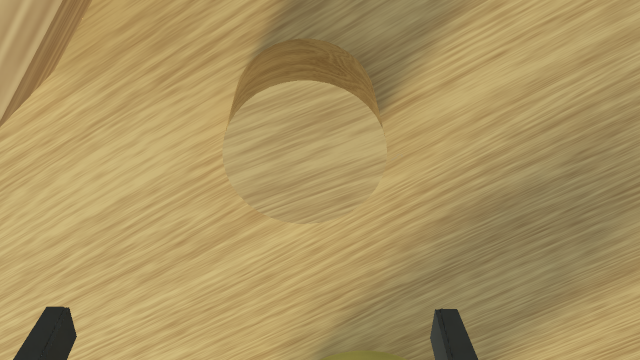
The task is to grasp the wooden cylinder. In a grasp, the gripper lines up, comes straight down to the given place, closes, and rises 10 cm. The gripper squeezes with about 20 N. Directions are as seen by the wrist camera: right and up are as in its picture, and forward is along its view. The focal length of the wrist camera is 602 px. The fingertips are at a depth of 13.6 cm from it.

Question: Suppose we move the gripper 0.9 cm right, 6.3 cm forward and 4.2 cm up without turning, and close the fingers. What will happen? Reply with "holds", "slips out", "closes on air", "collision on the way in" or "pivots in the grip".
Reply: holds

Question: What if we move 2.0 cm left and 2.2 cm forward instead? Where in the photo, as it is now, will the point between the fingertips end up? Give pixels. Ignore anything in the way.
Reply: (188, 303)

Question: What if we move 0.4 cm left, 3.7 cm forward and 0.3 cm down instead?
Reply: (255, 302)

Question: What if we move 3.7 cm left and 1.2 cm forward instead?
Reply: (109, 310)

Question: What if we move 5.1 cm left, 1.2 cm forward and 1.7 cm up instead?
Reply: (52, 241)

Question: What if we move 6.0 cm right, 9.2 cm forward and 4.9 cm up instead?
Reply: (438, 136)

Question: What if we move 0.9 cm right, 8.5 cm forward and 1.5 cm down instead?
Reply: (305, 308)
